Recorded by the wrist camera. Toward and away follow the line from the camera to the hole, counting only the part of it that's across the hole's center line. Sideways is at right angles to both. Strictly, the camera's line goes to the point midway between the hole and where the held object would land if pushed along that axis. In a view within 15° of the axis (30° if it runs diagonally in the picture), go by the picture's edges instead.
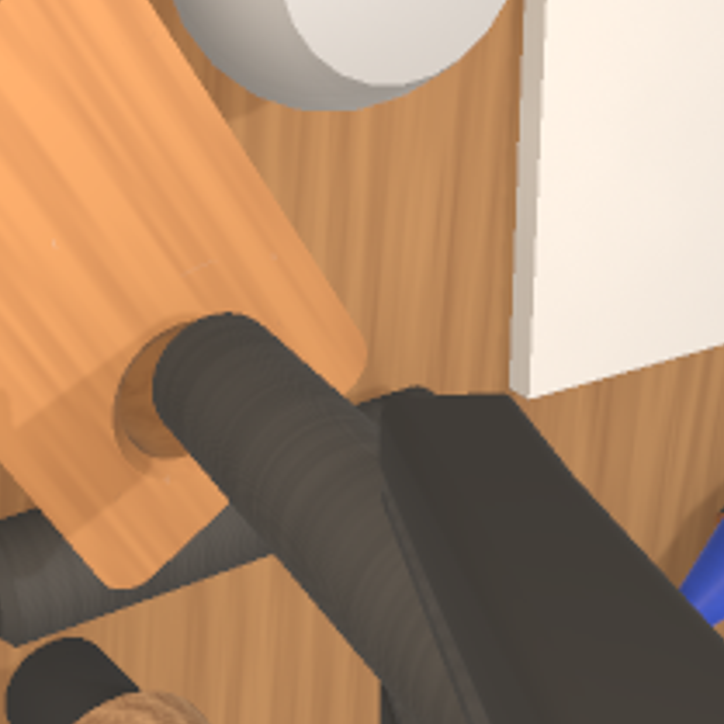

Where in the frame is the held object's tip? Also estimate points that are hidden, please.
[209, 369]
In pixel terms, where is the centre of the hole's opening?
[189, 401]
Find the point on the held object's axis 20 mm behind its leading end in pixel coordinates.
[288, 451]
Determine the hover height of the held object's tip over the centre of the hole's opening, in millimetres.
2
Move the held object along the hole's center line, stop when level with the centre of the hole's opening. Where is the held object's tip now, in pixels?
[199, 363]
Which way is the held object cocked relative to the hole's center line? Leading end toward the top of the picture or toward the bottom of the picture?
Up
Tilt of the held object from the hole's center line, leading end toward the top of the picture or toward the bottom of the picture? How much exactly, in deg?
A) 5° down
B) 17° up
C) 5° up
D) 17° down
C
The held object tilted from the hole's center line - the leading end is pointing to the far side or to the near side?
Far side
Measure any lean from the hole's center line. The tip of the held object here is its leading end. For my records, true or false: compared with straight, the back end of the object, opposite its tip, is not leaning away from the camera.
True
